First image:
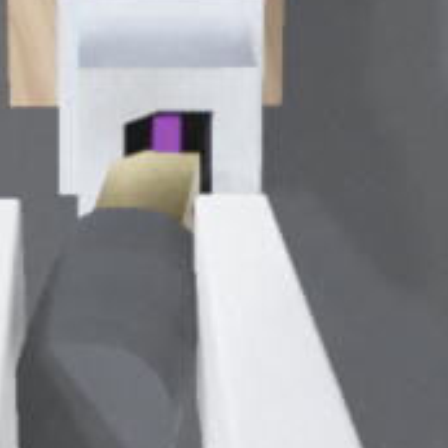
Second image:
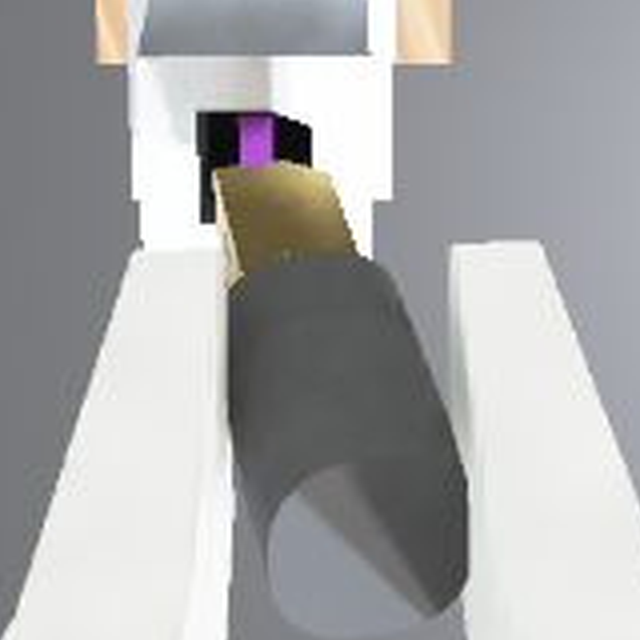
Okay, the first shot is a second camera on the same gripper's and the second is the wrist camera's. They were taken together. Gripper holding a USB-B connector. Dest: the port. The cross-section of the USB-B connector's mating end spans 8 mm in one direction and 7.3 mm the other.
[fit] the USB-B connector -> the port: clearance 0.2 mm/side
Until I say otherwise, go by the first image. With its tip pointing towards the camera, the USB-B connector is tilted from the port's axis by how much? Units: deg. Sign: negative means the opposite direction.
-2

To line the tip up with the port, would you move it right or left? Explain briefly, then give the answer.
Tip at [155, 196], port at [167, 156]
Gap along the axis ≈ 6.8 mm
Pushed straight in, it lands at [152, 159]
Its miss has a component of 15.7 px left
Scale that way ≈ 11.58 px/mm
Offset = 15.7 / 11.58 = 1.4 mm
So: Right

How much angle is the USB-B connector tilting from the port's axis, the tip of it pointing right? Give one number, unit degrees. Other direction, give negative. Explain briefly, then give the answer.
Tip at [155, 196]
20 mm back along its center line: [116, 331]
If it were straight, that would be at [169, 336]
The difference has a component of 52.3 px left
At about 14.7 px/mm, that's 52.3 / 14.7 = 3.6 mm
Its back end leans asin(3.6 / 20) = 10° that way, so its tip points right
So: 10
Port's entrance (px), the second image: [255, 166]
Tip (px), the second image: [273, 216]
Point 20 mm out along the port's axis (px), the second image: [245, 347]
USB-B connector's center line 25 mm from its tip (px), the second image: [353, 482]
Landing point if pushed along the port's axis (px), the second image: [275, 162]

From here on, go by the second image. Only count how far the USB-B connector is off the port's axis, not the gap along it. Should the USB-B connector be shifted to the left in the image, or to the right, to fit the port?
It should be shifted to the left.

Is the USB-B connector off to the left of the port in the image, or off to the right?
It's off to the right.

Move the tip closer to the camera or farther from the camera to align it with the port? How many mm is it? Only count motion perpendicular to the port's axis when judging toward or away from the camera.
Farther, 0.4 mm
